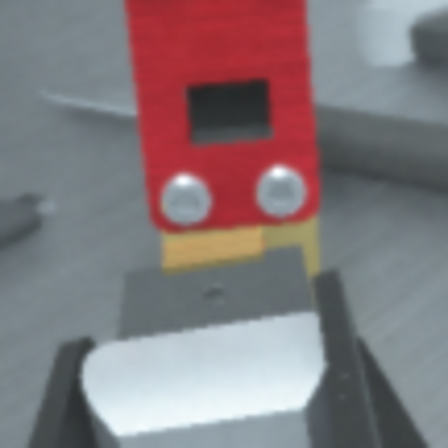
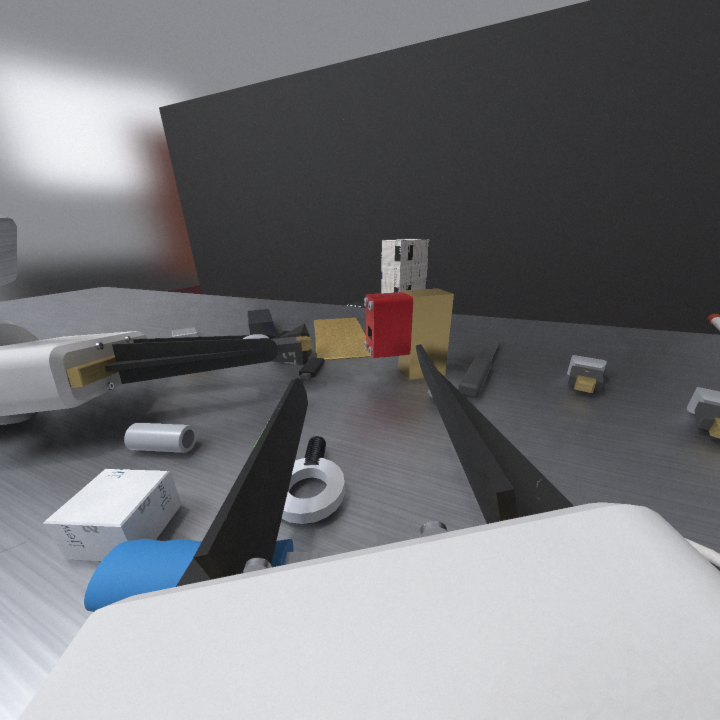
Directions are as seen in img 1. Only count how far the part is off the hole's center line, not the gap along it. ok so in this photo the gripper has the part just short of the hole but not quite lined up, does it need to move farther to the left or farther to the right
farther to the right
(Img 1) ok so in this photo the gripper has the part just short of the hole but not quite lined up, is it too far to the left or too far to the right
too far to the left
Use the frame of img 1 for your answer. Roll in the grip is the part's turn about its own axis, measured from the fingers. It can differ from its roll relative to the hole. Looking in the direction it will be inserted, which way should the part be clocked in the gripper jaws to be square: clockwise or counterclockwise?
Counterclockwise
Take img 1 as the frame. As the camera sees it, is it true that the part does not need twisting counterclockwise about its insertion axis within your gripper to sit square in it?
No
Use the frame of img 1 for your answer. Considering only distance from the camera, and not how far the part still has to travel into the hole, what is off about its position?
It is too far from the camera
